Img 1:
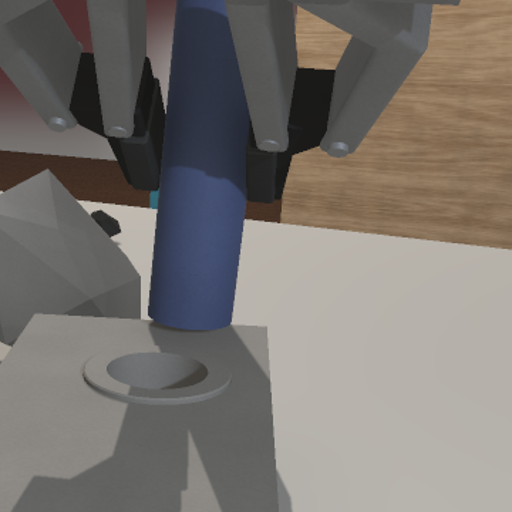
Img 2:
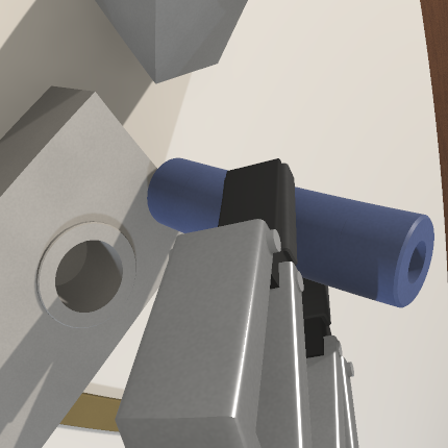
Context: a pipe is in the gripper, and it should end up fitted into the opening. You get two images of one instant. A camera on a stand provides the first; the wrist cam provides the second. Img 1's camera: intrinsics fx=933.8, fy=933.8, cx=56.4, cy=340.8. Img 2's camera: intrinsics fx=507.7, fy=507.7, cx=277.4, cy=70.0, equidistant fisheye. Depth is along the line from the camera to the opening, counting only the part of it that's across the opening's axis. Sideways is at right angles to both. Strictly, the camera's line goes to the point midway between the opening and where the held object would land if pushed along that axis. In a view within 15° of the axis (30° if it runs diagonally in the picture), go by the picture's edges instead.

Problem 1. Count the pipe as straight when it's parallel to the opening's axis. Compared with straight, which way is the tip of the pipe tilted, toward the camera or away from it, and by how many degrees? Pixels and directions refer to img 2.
Toward the camera, 3°
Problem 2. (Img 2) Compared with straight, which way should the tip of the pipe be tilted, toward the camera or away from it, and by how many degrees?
Away from the camera, 3°
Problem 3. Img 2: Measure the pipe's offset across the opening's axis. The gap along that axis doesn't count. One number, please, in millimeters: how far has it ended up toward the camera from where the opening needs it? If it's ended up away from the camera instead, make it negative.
-16.3 mm
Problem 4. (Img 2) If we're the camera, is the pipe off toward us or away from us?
away from us
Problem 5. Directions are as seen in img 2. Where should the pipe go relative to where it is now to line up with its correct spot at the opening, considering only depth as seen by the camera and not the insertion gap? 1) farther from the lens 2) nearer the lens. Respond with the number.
2
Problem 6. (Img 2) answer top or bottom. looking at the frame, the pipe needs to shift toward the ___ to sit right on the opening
bottom
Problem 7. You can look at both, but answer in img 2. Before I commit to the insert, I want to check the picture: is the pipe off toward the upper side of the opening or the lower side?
It's off toward the upper side in the picture.
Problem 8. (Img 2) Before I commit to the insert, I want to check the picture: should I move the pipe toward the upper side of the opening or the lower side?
Move it toward the lower side in the picture.
